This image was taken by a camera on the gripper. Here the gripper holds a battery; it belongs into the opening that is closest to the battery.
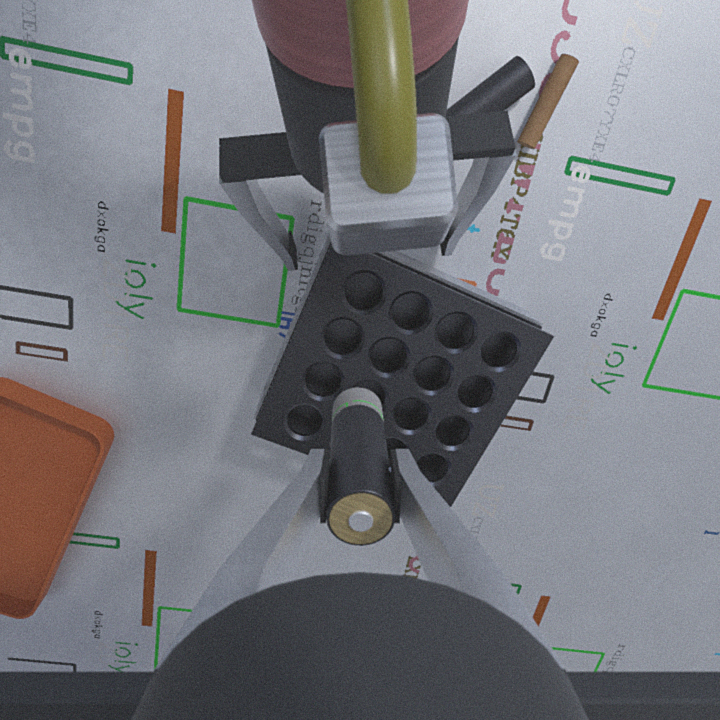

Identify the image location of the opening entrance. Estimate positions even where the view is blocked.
(342, 338)
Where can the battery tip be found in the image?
(357, 409)
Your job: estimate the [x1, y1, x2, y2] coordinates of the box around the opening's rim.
[324, 320, 361, 356]
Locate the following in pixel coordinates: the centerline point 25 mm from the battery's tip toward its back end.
(358, 440)
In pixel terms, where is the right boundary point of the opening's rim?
(361, 337)
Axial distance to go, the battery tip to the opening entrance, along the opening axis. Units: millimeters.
89 mm
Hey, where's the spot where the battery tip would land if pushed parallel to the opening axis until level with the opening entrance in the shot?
(351, 341)
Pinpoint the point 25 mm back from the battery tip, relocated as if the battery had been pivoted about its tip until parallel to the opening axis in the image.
(359, 438)
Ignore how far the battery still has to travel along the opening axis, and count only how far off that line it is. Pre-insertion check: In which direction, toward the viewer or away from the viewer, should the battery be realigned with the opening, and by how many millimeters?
Toward the viewer, 2 mm
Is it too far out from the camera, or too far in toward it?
Too far out from the camera, 2 mm.
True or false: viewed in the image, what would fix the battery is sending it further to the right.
False
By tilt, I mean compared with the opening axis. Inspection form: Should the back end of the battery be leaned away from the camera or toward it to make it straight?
The back end should be leaned 2° toward the camera.
